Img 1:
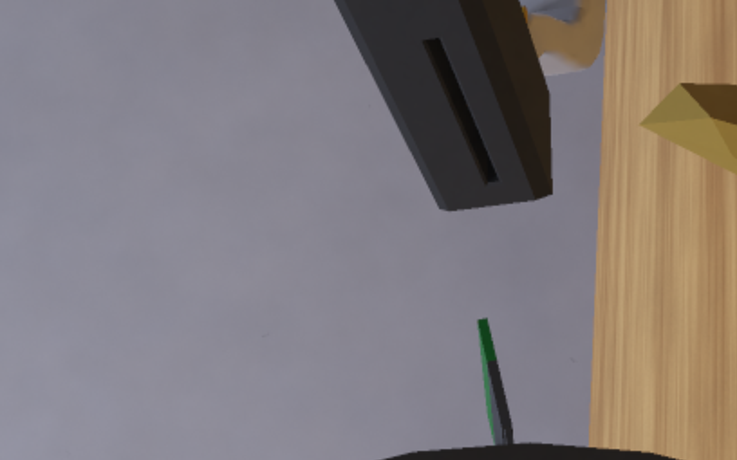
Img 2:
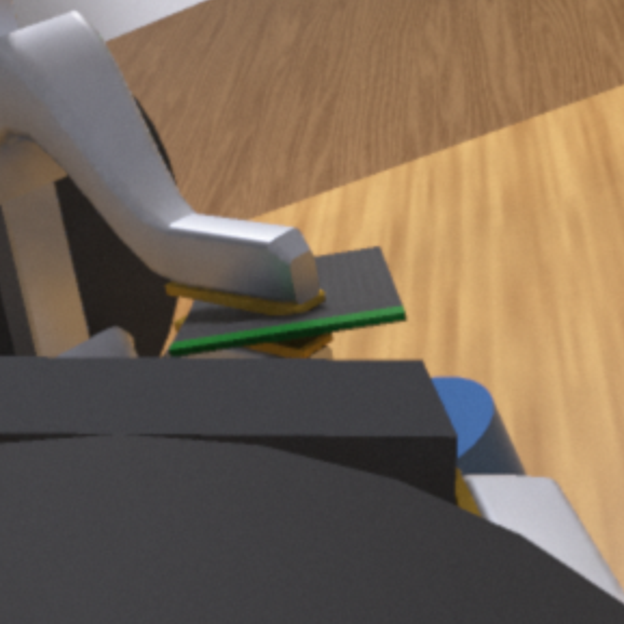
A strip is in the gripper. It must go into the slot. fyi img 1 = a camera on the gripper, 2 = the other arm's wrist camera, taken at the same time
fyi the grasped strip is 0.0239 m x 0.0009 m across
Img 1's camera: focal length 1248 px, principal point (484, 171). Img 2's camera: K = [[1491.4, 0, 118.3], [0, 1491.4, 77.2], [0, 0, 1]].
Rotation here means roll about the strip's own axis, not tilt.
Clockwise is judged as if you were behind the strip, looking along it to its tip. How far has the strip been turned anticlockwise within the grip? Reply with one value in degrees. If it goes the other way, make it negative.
0.3

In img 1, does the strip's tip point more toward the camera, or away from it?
Away

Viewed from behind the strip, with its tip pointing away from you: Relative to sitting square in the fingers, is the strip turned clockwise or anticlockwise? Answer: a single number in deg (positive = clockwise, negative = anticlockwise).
-0.3
